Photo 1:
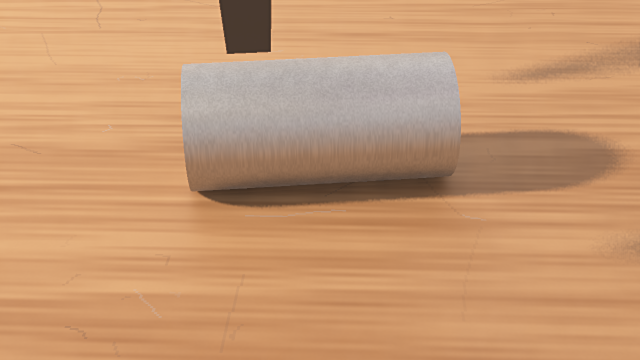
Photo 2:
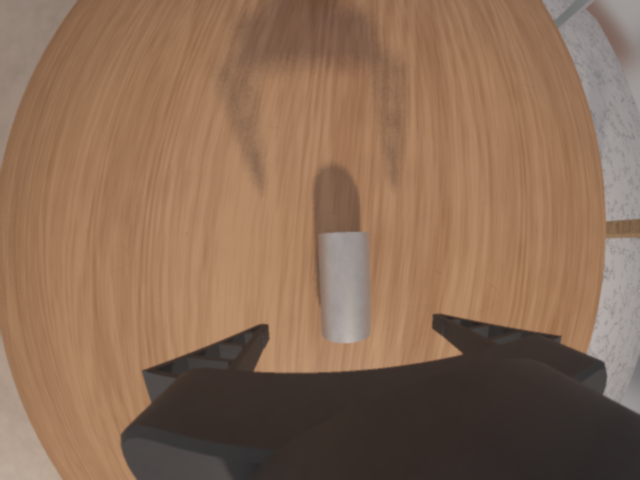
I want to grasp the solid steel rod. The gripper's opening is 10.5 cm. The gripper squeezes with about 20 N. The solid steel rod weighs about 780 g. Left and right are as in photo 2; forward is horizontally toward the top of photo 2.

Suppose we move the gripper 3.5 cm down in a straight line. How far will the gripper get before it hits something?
All the way
